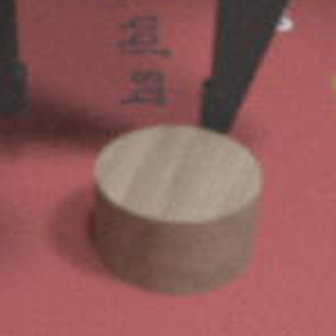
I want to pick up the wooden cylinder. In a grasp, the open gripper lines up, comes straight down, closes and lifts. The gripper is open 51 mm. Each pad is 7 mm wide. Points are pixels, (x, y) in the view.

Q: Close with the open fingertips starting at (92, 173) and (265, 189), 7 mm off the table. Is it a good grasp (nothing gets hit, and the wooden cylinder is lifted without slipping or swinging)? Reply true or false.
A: false
